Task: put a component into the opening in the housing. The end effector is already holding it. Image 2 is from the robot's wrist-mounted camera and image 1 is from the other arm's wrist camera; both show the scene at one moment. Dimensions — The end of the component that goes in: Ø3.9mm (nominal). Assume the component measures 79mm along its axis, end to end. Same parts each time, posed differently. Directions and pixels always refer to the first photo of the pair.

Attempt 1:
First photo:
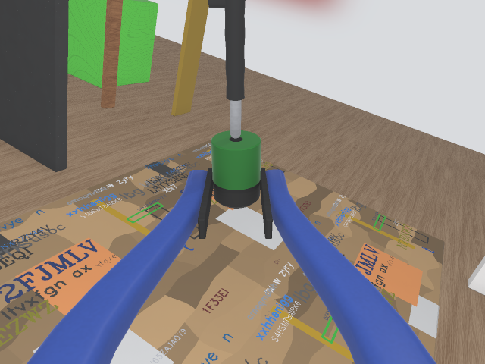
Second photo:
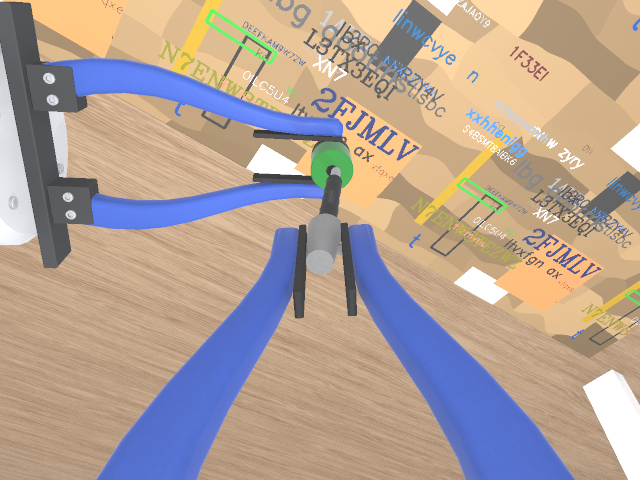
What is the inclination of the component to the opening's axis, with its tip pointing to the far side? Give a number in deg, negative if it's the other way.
5
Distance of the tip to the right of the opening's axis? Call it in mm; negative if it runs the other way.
-0.2
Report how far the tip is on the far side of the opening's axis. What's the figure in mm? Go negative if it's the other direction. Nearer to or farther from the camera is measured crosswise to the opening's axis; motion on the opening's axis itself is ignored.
1.7
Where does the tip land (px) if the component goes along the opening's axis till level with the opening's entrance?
x=235, y=137
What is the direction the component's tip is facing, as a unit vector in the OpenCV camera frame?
[-0.01, 0.83, 0.56]

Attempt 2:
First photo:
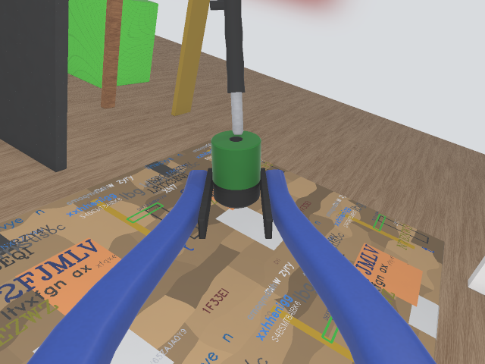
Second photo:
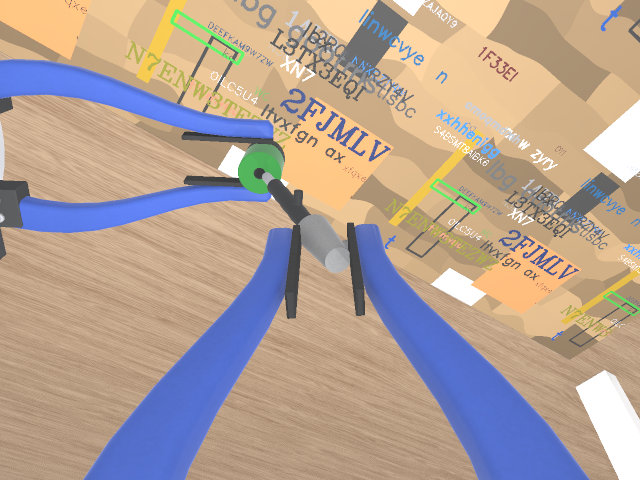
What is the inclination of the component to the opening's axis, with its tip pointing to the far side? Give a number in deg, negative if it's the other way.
-19
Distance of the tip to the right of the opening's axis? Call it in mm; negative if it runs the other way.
0.7
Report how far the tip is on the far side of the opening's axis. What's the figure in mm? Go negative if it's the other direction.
2.7
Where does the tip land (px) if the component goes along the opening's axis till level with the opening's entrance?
x=238, y=136
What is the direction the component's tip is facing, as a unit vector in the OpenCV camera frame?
[0.04, 0.98, 0.18]

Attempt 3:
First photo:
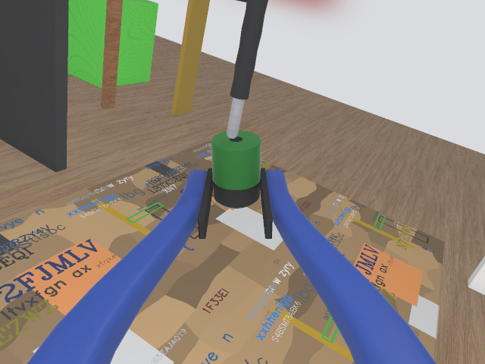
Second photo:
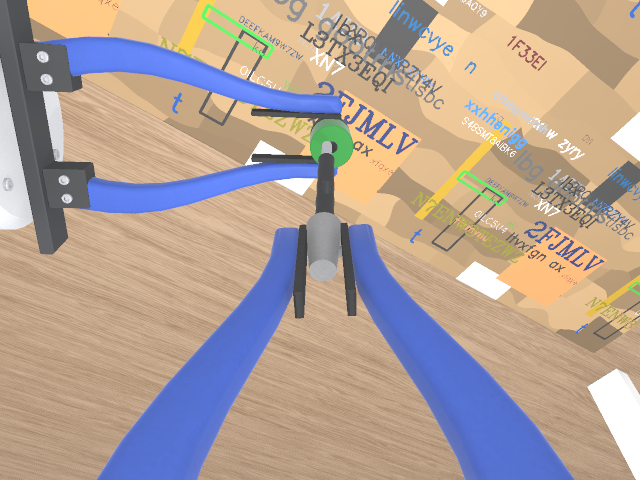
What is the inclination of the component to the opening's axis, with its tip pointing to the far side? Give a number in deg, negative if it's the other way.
2
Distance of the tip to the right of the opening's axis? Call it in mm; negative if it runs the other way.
-1.6
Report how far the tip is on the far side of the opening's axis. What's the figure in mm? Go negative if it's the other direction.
-2.0
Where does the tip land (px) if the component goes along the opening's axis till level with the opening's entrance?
x=231, y=141
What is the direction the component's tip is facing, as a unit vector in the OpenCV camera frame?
[-0.19, 0.84, 0.50]

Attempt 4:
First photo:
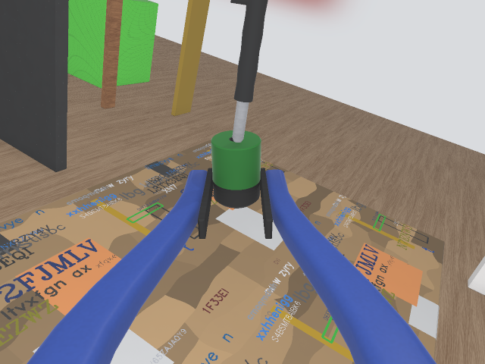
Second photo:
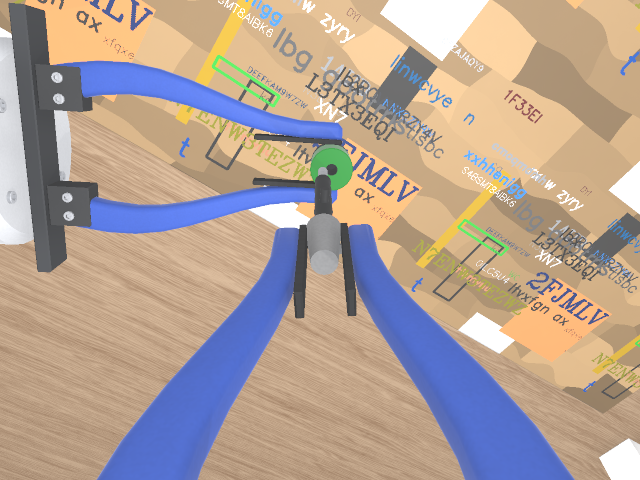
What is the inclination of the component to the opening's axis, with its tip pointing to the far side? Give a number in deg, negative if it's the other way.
-1
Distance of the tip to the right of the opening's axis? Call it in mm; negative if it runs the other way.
0.5
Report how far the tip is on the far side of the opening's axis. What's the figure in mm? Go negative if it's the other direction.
-3.6
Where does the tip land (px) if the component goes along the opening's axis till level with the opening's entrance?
x=237, y=143
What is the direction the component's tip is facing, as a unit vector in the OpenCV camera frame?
[-0.14, 0.87, 0.47]
